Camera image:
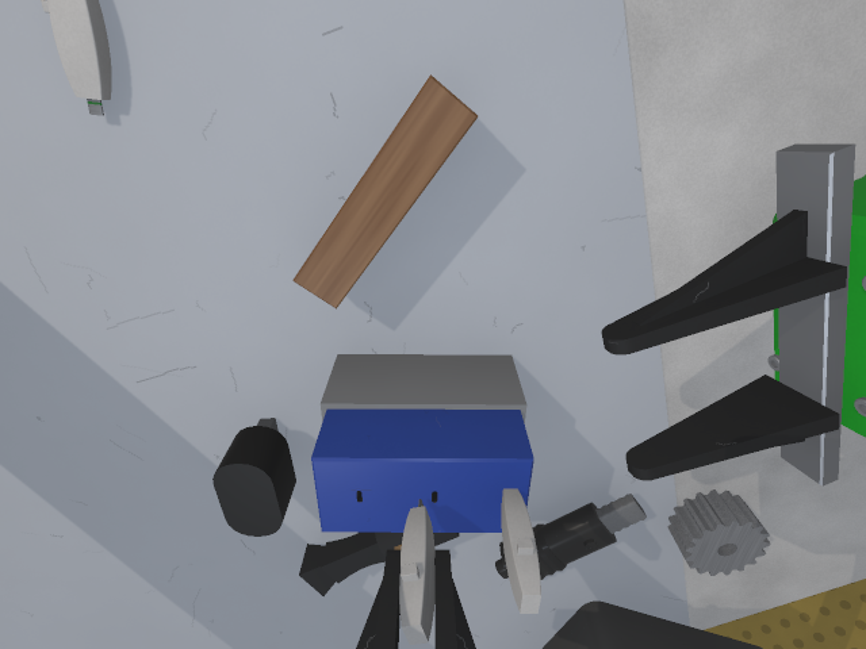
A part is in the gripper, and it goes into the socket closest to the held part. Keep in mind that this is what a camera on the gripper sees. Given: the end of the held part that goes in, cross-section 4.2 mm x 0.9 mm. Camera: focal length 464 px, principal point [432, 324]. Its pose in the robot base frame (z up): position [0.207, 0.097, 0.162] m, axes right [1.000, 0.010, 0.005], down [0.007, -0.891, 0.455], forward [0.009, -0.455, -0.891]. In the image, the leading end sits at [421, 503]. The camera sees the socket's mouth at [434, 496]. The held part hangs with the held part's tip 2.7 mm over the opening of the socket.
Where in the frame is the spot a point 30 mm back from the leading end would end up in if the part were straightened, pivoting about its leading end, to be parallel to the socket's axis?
[419, 600]
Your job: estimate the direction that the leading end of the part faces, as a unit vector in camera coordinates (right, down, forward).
[0.02, -0.45, 0.89]
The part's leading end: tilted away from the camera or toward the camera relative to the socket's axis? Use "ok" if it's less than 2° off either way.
ok
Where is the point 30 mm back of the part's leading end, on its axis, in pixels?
[416, 600]
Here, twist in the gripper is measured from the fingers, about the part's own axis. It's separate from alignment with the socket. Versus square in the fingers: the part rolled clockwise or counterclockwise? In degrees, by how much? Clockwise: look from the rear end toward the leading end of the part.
Hard to tell from this view: probably between 8° counterclockwise and 41° counterclockwise. A closer look or another angle would help.
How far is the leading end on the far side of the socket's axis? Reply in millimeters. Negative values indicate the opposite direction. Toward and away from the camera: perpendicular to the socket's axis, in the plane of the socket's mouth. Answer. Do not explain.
0
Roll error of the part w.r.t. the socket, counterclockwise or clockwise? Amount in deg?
Unclear from this view: somewhere between 10° counterclockwise and 43° counterclockwise. I'd look again from closer, or from another side.
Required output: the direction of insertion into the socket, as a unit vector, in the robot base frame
[0.00, 0.00, -1.00]
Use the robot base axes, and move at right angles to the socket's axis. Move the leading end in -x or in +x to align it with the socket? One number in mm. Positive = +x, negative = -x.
4
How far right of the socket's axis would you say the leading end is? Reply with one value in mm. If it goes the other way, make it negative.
-4
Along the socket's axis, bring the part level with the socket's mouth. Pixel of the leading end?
[421, 496]
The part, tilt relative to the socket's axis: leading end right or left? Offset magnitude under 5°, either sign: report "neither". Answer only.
neither
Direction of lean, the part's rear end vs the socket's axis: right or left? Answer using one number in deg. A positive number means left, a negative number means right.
1
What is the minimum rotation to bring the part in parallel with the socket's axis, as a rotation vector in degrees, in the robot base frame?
[0, 1, 0]
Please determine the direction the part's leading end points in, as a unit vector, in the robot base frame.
[0.02, 0.00, -1.00]
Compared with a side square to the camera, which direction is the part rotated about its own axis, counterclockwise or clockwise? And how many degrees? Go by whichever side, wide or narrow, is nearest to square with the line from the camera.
Can't tell exactly from this view: probably between 2° clockwise and 32° counterclockwise. A closer look or another angle would help.
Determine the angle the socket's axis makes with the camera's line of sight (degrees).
47°
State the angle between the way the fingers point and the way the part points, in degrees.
1°
